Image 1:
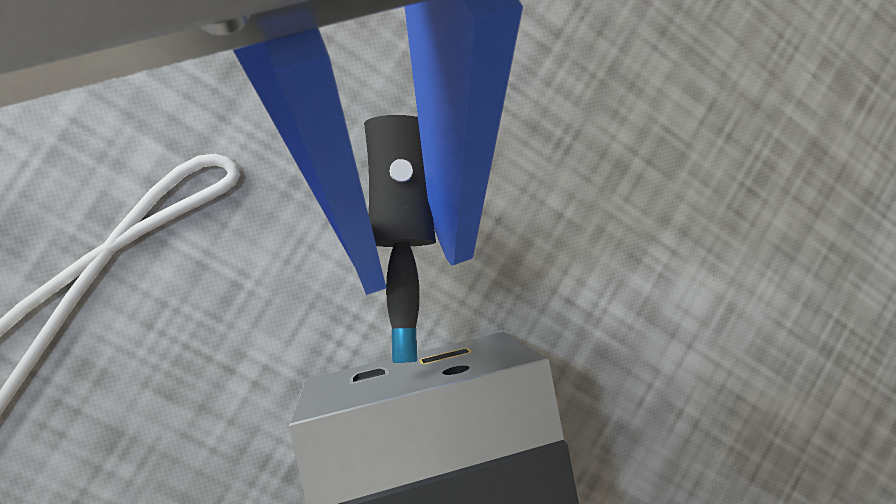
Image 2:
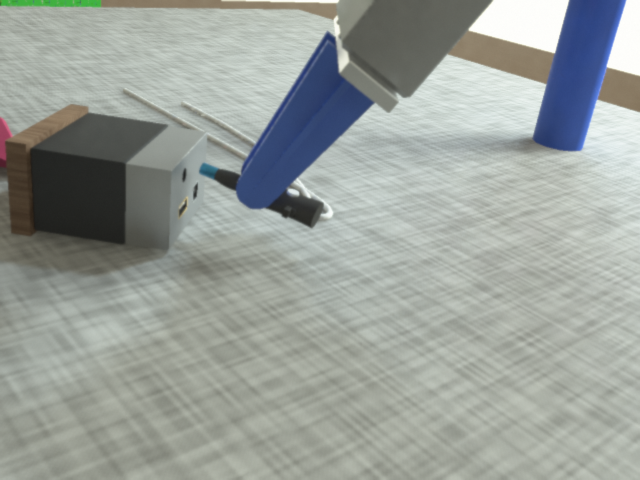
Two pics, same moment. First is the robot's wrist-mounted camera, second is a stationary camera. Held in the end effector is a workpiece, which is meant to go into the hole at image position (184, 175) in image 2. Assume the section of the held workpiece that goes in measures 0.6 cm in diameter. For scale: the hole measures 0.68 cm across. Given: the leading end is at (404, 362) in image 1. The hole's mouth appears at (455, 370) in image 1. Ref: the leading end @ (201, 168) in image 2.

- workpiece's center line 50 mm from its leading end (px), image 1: (399, 159)
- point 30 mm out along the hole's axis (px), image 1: (431, 249)
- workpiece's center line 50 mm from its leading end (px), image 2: (299, 207)
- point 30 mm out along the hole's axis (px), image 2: (249, 185)
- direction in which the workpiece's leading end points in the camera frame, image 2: [-0.91, -0.38, 0.15]
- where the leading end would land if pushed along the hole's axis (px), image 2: (191, 166)
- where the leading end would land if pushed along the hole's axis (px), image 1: (409, 382)

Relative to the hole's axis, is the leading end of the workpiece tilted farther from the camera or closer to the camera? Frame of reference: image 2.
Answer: farther

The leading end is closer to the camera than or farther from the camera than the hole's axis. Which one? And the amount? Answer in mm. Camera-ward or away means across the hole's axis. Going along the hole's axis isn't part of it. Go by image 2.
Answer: farther, 11 mm

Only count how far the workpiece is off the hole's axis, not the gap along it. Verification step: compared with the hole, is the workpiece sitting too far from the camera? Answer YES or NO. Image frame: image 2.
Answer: YES

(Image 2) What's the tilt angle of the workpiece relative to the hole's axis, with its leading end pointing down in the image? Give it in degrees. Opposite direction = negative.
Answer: -13

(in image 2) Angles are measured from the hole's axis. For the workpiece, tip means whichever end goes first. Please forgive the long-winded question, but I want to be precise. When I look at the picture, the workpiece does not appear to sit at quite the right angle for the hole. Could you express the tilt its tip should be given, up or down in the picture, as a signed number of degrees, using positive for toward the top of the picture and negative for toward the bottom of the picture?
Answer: -13°

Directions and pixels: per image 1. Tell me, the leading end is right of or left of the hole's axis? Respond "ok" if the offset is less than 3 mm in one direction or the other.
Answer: left

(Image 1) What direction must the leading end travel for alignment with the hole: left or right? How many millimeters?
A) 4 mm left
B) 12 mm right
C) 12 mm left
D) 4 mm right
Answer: B

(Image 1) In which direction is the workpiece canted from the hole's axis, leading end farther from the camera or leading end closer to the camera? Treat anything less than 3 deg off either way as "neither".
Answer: closer

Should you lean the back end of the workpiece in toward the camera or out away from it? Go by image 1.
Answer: toward
